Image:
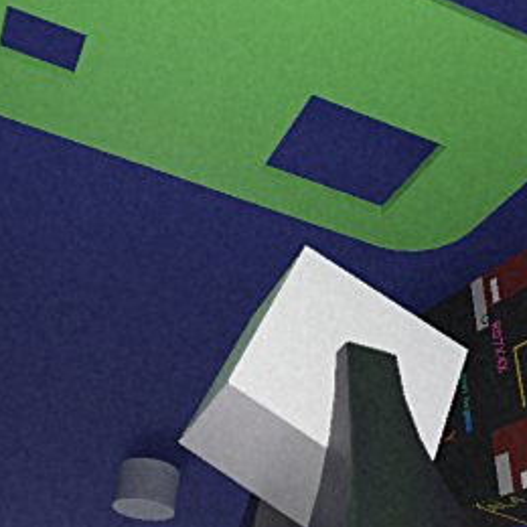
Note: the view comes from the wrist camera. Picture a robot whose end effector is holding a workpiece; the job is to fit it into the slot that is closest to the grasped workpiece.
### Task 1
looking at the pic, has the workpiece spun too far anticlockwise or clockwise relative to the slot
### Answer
anticlockwise
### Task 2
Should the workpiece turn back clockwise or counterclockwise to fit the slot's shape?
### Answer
clockwise
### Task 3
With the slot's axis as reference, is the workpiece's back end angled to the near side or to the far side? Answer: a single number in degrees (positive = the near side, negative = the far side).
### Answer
9.9
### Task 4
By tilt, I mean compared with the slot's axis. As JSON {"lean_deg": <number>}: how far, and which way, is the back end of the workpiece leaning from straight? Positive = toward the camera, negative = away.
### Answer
{"lean_deg": 9.9}
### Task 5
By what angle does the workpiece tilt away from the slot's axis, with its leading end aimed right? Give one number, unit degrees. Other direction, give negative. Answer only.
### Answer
19.3
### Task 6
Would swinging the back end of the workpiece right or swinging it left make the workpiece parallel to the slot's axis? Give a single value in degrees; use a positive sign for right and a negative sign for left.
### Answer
19.3
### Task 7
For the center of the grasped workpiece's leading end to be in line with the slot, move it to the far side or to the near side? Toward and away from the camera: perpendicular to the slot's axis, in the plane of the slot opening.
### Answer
far side
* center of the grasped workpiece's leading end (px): (352, 331)
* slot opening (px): (350, 159)
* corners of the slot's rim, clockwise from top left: (312, 94), (447, 146), (382, 215), (259, 171)
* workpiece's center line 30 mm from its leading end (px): (287, 472)
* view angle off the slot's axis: 45.6 degrees
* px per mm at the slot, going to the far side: 3.1
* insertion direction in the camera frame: [0.11, -0.76, 0.64]
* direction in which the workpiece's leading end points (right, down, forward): [0.45, -0.61, 0.65]
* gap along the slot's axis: 49.0 mm
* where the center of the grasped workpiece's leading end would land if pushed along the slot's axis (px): (349, 138)
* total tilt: 21.6 degrees
